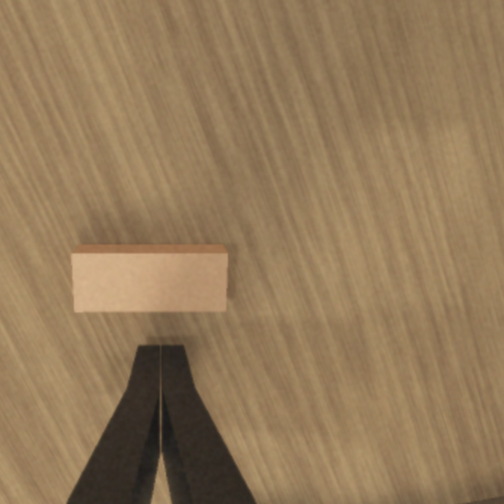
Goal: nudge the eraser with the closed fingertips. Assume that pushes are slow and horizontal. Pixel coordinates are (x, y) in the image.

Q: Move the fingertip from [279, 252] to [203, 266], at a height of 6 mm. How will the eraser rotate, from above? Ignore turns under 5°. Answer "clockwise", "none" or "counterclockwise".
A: none
